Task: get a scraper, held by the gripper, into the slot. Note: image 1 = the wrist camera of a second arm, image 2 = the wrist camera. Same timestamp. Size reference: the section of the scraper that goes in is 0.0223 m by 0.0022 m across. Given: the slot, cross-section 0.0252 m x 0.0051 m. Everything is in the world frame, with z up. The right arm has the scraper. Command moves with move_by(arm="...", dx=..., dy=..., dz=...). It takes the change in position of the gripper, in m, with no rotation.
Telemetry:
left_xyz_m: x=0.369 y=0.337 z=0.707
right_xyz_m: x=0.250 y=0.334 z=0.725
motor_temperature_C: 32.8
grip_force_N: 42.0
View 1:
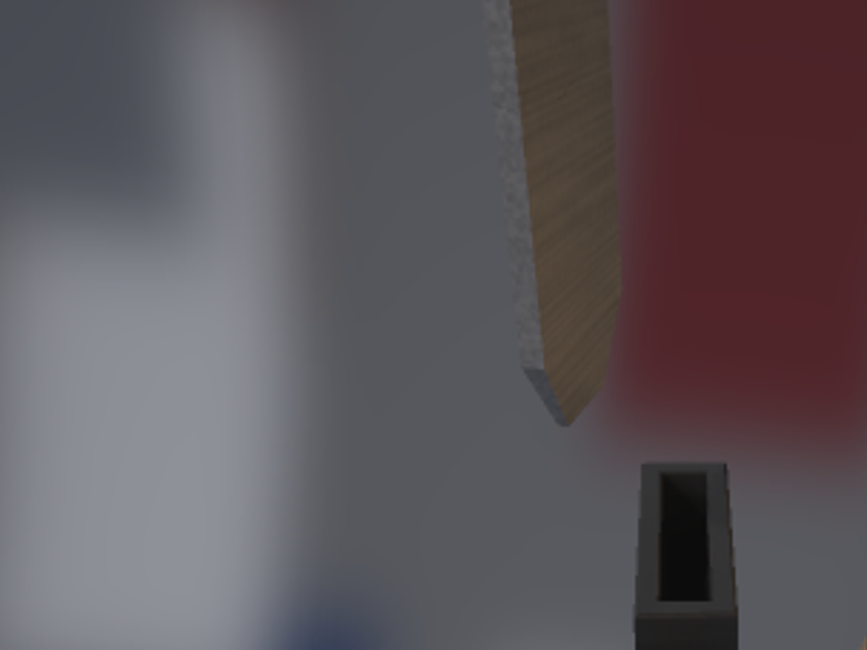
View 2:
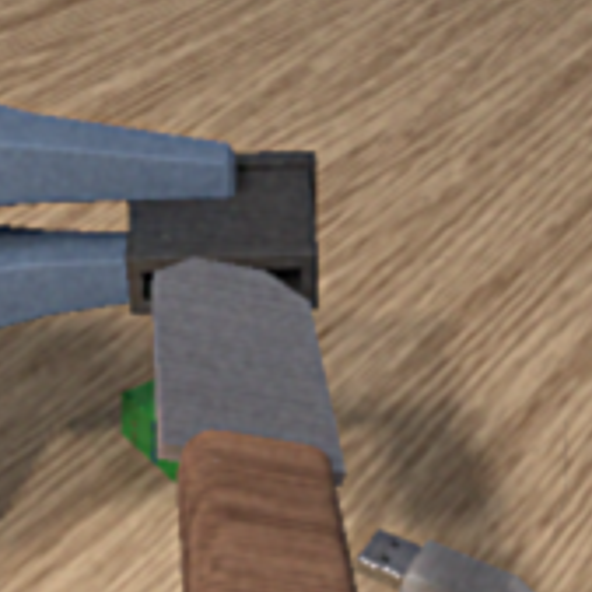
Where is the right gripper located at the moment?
x=0.250 y=0.334 z=0.725

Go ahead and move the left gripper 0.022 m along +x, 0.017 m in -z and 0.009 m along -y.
move_by(arm="left", dx=0.022, dy=-0.009, dz=-0.017)
